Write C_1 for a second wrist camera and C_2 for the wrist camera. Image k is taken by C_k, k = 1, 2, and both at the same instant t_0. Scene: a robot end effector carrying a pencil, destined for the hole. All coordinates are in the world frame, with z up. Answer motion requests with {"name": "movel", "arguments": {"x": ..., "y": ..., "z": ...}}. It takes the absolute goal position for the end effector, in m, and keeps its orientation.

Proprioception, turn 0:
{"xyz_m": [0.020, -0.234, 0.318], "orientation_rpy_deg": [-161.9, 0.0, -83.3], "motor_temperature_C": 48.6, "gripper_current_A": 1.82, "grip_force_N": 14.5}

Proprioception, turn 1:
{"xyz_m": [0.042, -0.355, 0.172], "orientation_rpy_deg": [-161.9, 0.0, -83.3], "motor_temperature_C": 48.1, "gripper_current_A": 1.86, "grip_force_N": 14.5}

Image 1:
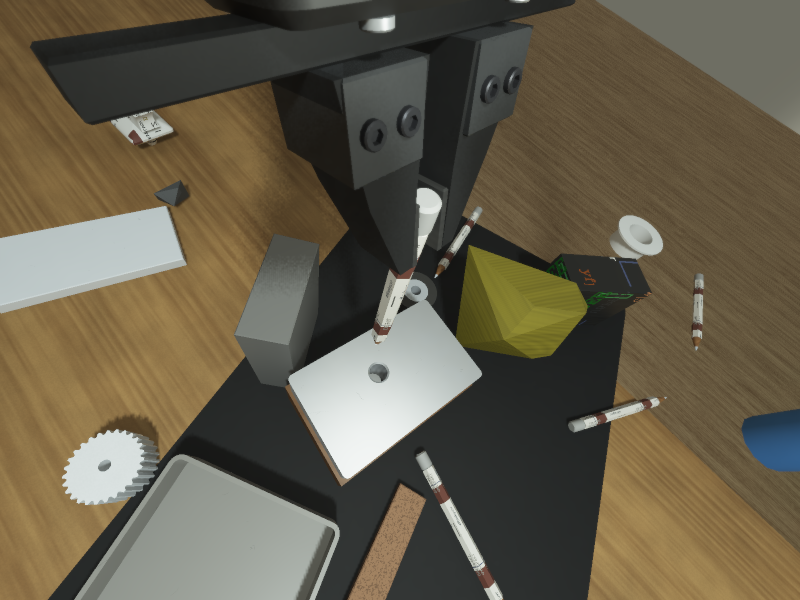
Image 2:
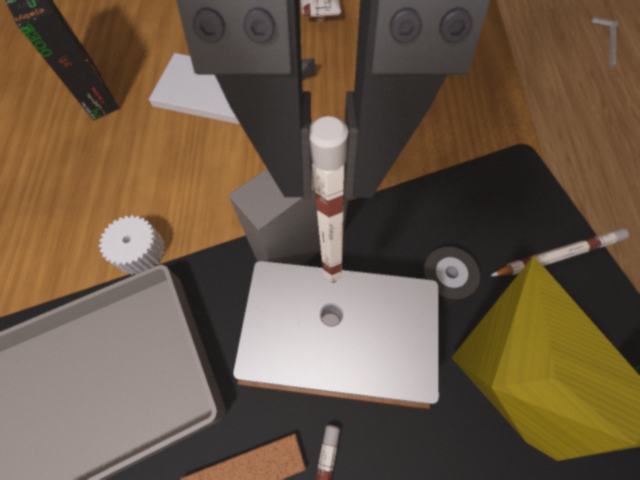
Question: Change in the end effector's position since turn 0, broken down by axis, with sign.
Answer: [0.022, -0.121, -0.146]
